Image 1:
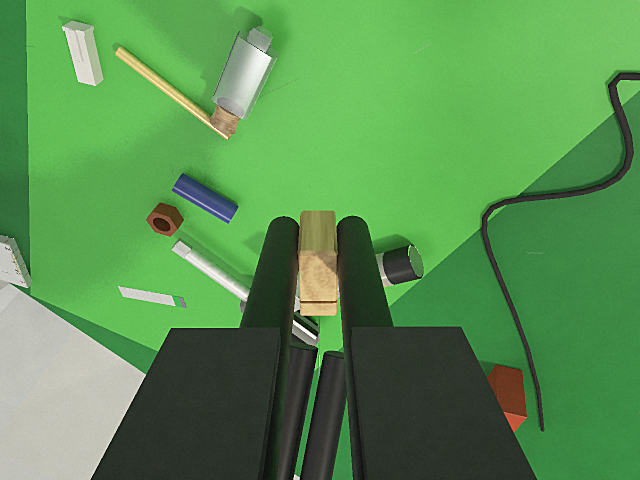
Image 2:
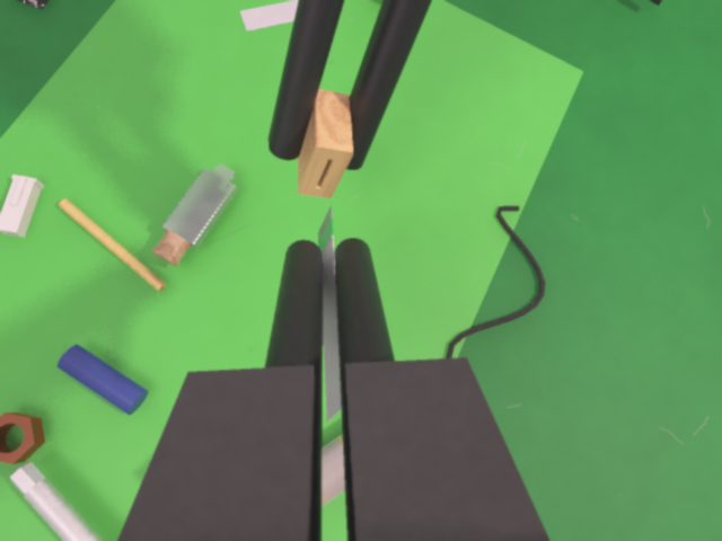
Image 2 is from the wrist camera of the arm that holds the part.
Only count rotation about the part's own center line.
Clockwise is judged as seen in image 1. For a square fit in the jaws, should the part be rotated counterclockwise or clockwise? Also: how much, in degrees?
clockwise, 18 degrees
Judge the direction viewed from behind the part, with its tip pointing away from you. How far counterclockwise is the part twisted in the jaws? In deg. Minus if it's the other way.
-18
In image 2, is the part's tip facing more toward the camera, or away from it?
away
